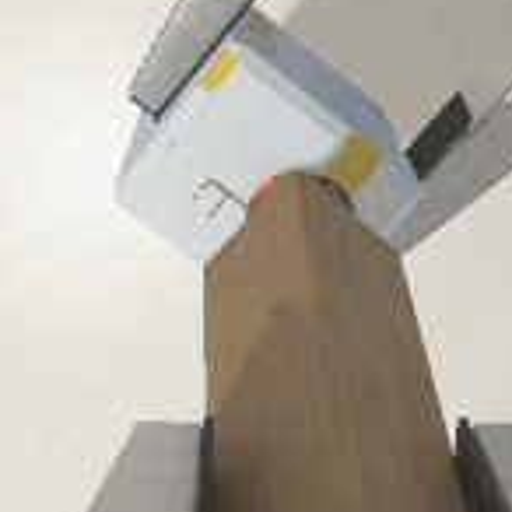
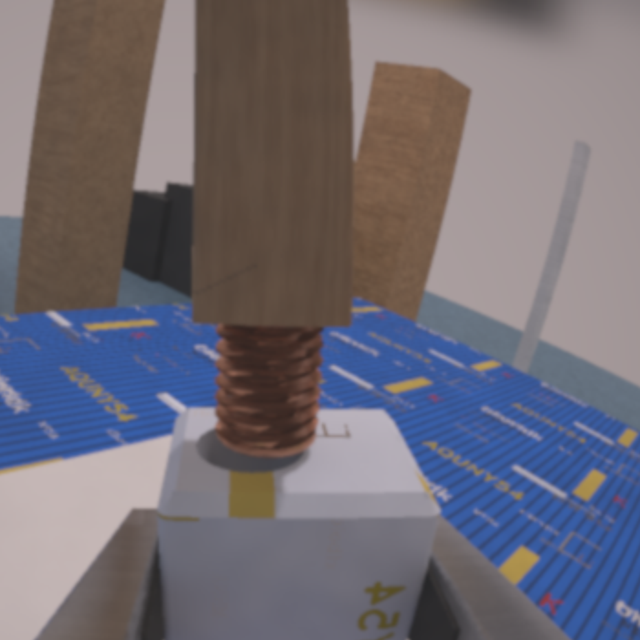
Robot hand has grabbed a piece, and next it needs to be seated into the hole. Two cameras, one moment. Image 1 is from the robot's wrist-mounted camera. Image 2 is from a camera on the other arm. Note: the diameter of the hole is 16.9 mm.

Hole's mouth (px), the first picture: [304, 223]
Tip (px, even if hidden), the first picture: [294, 217]
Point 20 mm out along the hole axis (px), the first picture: [312, 270]
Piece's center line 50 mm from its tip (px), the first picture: [315, 358]
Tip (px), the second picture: [266, 435]
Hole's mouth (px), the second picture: [250, 445]
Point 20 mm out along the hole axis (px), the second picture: [253, 320]
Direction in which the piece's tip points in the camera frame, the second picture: [0.02, 0.92, 0.38]
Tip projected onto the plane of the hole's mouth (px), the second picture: [265, 446]
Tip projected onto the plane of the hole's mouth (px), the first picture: [293, 213]
